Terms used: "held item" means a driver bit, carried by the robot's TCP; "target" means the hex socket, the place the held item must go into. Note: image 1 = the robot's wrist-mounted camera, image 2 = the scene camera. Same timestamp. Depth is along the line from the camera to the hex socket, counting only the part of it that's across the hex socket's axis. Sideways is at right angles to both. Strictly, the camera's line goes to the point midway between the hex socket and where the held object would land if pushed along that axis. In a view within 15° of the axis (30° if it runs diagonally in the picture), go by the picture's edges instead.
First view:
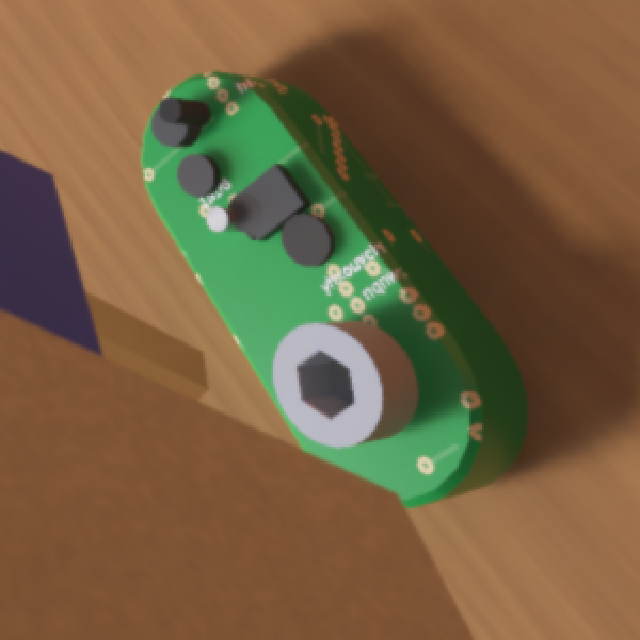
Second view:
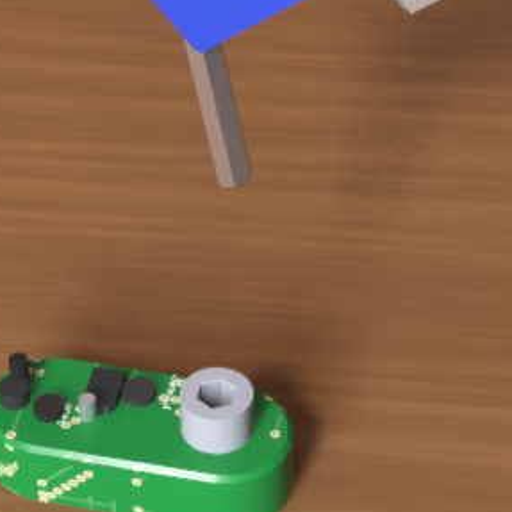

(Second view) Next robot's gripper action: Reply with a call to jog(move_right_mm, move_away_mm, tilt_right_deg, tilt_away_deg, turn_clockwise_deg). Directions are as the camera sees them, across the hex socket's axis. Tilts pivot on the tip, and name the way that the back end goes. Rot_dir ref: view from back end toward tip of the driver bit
jog(-3.8, -9.0, 11, -14, 12)
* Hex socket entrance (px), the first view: (325, 384)
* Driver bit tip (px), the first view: (181, 377)
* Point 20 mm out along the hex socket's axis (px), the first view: (228, 397)
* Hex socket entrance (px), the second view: (216, 393)
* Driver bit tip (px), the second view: (236, 180)
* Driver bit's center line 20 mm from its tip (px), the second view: (210, 73)
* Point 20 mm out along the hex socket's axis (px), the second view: (215, 311)
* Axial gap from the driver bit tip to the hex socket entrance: 41 mm
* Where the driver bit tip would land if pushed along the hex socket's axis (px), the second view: (237, 357)
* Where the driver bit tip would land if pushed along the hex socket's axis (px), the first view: (399, 353)
